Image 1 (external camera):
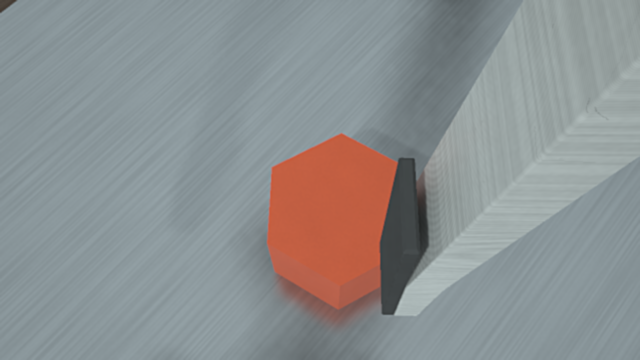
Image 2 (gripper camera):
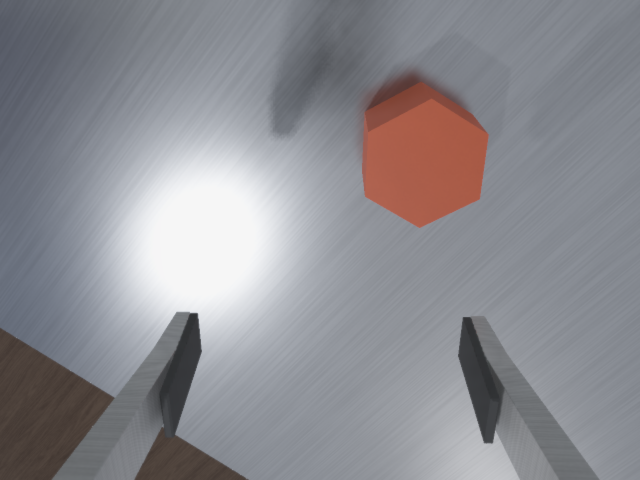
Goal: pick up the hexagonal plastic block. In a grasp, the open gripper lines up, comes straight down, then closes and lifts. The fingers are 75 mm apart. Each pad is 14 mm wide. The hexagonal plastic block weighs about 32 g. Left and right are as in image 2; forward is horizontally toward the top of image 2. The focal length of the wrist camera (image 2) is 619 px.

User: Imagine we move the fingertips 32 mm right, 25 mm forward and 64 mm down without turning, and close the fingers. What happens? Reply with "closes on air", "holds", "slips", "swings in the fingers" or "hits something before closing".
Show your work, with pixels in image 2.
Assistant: Open fingertips: (316, 175) and (524, 178)
Their height above the table: 12 mm
Way in: clear.
The fingers overlap it by 15 mm from their tips.
Width at the pads: 38 mm
Once gripped, the pads press on it head-on.
Weight: about 32 g
Center of mass: (420, 154), 9 mm horizontally from the middle of where it's gripped
The pads can hold that.
Answer: holds
